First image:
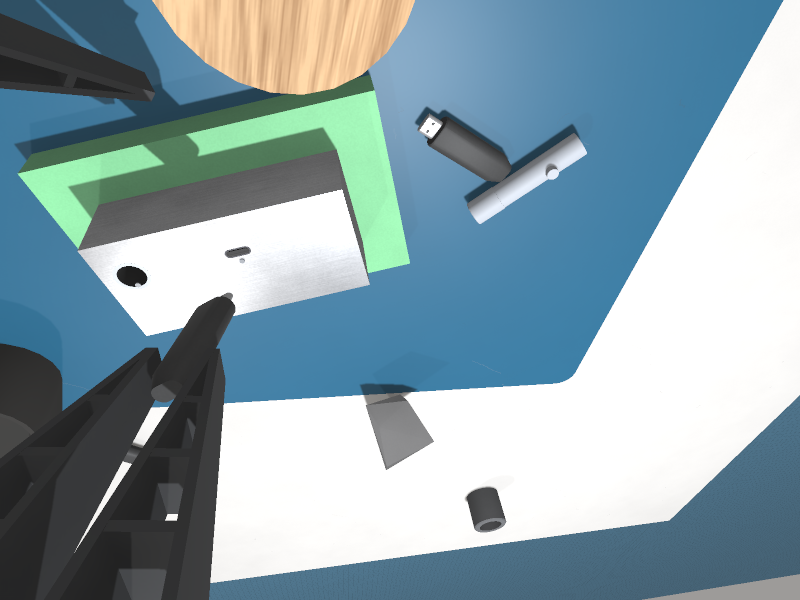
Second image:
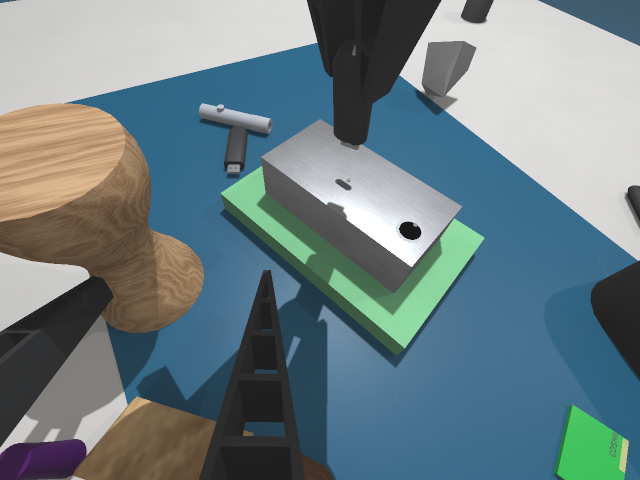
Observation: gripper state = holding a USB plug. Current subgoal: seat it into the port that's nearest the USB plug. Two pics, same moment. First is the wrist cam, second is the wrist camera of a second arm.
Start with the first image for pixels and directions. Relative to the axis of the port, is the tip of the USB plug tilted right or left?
Right
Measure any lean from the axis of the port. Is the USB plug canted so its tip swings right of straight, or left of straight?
Right
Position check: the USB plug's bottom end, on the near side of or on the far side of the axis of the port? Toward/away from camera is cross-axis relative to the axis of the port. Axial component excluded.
Near side
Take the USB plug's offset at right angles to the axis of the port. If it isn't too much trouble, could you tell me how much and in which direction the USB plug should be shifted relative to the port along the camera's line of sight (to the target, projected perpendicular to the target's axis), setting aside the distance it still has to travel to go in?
2 mm away from the camera
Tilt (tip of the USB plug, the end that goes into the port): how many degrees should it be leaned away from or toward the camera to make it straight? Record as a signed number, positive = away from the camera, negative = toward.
-12°
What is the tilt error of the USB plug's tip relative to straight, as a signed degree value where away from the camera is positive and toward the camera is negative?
+12°
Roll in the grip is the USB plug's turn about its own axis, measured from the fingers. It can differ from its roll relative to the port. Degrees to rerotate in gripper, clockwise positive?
+30°
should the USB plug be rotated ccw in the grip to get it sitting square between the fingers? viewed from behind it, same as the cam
no
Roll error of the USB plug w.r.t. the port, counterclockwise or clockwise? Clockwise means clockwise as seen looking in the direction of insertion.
Counterclockwise
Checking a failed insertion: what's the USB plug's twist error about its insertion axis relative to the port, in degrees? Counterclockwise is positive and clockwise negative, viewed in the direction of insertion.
18°
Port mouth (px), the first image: (237, 252)
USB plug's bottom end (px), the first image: (222, 299)
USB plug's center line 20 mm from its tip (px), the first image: (202, 333)
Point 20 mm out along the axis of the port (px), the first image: (233, 289)
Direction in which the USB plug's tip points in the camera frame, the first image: [-0.01, -0.50, 0.87]
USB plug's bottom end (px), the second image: (349, 145)
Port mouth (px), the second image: (343, 184)
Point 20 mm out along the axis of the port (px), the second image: (349, 153)
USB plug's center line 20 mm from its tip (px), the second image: (351, 112)
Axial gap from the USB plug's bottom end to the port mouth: 28 mm
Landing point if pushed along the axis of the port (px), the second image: (341, 190)
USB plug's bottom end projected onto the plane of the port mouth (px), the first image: (229, 246)
